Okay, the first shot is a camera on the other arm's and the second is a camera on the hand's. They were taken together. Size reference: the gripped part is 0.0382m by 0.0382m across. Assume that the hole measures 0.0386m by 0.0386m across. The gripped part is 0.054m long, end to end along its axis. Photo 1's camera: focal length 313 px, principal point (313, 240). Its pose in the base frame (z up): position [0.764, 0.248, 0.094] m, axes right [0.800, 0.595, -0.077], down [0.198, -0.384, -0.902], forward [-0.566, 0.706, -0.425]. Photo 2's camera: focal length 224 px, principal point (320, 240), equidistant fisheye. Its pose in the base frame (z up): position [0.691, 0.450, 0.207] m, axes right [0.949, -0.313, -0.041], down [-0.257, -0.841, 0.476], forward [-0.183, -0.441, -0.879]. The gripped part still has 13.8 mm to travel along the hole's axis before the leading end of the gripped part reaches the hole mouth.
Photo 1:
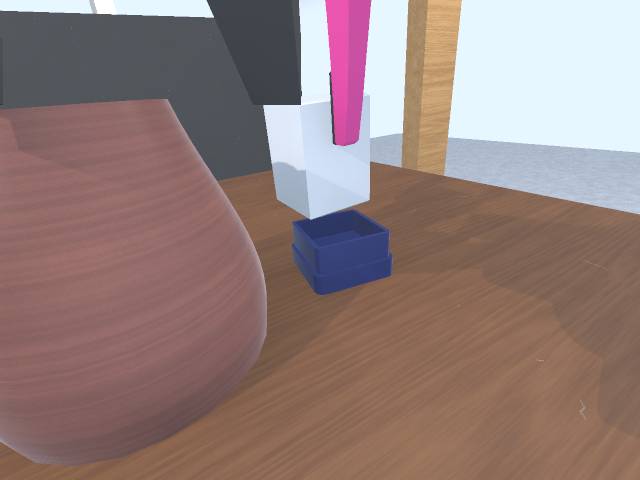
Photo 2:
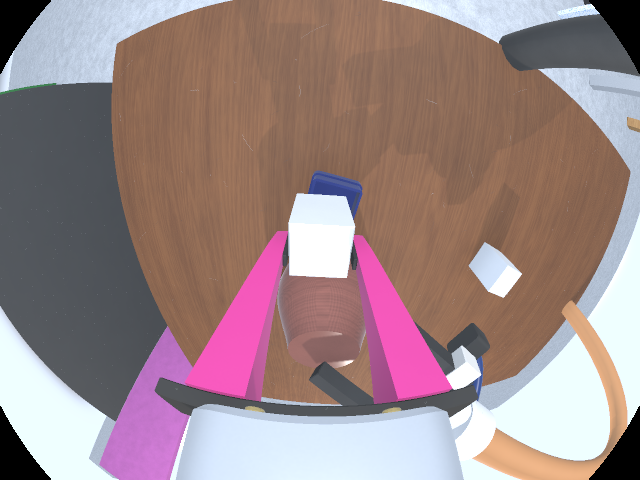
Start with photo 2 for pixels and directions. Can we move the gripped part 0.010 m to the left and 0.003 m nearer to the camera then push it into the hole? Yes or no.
No. That move goes the wrong way. Tilt the gripped part's rear end 2° to the left, pivoting on its leading end. Roll it 11° clockwise, as seen from its rear end. Shift the gripped part 0.010 m to the right and 0.003 m nearer to the camera. Then push it straight in.
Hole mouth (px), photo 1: (337, 226)
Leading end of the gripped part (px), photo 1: (321, 200)
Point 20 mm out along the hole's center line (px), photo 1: (336, 192)
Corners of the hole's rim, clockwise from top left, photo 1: (295, 222), (352, 210), (385, 231), (319, 247)
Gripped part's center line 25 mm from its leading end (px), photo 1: (318, 156)
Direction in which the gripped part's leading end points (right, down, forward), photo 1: [0.08, 0.88, 0.47]
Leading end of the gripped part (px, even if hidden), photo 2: (319, 216)
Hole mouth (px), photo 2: (332, 207)
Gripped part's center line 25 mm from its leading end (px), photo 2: (319, 230)
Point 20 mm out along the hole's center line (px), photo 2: (332, 216)
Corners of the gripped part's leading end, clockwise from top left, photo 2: (298, 194), (344, 196), (339, 237), (297, 234)
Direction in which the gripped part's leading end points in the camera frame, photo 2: [0.00, -0.51, 0.86]
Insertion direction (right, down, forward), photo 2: [0.04, -0.48, 0.88]
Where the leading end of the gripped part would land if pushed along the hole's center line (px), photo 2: (320, 210)
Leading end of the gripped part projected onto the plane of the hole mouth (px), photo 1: (323, 223)
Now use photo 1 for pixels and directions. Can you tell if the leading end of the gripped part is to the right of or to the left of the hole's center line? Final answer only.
Left
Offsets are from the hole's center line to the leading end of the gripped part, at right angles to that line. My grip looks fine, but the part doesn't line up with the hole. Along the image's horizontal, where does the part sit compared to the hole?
To the left of it.
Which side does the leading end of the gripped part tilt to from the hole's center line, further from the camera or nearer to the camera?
Further
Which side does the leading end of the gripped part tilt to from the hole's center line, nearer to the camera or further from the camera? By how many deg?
Further, 3°
